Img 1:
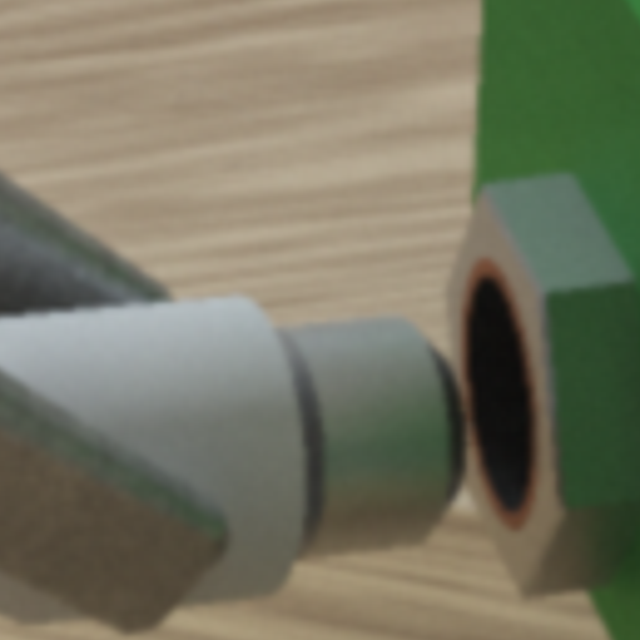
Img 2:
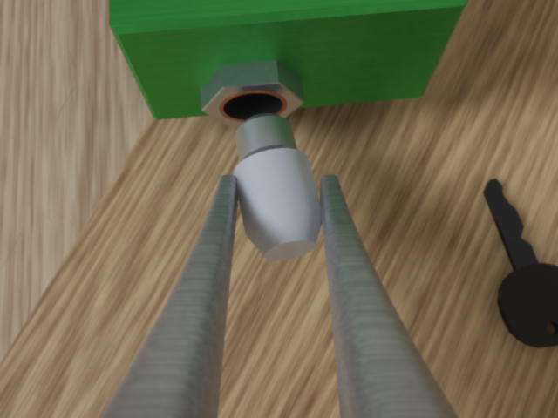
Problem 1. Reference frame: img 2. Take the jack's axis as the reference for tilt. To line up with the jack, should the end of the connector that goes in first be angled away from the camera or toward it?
toward

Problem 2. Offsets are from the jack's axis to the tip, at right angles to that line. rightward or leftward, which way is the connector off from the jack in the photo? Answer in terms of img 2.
rightward

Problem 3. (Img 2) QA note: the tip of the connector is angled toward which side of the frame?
Left

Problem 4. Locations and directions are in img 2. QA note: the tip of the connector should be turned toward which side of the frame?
Right

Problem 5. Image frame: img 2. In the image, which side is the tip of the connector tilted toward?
Left

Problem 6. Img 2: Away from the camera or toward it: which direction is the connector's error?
Away from the camera.
